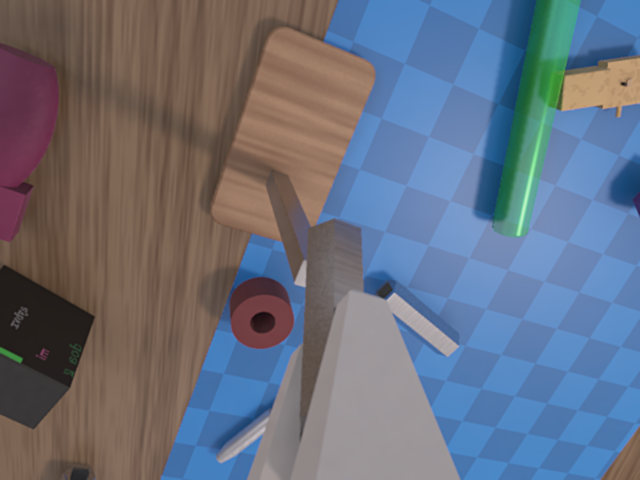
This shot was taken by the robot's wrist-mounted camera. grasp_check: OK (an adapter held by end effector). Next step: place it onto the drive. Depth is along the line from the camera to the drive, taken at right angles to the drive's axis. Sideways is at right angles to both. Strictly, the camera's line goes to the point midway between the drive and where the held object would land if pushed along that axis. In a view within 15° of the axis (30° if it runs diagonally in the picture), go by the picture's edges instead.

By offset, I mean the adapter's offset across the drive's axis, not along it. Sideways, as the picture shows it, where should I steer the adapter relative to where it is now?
Further left
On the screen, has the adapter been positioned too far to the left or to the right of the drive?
It has been positioned too far to the right.
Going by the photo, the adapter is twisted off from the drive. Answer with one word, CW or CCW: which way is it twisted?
CW
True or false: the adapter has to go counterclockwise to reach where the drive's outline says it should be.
True.
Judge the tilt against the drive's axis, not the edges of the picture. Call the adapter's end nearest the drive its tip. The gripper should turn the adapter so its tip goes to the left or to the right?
So the tip goes to the left.
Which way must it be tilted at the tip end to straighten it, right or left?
left
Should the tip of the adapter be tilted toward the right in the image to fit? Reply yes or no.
no
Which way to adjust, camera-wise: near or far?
Far.
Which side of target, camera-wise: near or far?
Near.
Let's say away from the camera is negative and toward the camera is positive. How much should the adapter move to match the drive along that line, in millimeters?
-8.2 mm
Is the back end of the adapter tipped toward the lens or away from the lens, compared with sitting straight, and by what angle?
Away from the lens, 22.6°
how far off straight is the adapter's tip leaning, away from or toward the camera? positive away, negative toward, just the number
-22.6°
